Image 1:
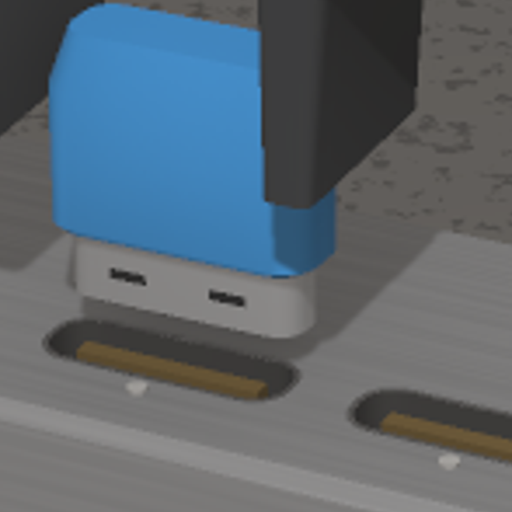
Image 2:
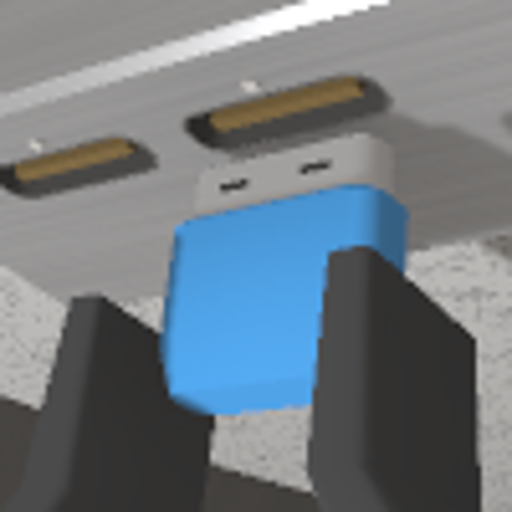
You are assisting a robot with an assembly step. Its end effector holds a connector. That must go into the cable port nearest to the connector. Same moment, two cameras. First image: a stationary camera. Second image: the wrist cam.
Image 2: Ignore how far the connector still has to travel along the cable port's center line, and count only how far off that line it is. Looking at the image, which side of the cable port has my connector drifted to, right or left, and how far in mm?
Right, 1.9 mm
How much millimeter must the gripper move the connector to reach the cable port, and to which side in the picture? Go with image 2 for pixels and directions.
1.9 mm to the left
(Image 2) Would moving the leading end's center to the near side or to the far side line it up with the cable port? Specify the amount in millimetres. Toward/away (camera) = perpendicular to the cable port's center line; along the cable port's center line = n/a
near side, 3.6 mm
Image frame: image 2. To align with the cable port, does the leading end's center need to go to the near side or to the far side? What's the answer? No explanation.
near side
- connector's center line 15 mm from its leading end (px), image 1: [192, 160]
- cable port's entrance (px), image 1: [170, 359]
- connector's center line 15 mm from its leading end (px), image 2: [281, 286]
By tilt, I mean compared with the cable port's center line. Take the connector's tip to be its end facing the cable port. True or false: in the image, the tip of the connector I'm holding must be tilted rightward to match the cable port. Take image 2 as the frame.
True
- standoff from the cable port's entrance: 4.1 mm
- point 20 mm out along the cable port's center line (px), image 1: [162, 169]
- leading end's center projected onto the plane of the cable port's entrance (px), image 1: [196, 342]
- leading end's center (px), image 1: [195, 304]
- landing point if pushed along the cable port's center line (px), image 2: [297, 134]
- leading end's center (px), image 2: [293, 164]
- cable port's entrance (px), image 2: [283, 115]
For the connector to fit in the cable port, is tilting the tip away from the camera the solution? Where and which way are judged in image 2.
Yes
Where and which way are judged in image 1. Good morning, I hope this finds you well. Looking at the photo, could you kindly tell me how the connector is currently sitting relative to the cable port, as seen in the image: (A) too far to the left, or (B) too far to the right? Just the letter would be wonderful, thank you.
B
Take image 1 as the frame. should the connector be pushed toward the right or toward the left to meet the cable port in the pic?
toward the left
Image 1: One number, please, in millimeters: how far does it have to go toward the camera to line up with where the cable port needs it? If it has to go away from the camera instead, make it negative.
+3.1 mm
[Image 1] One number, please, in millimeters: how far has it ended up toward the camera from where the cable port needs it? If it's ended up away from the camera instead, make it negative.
-3.1 mm
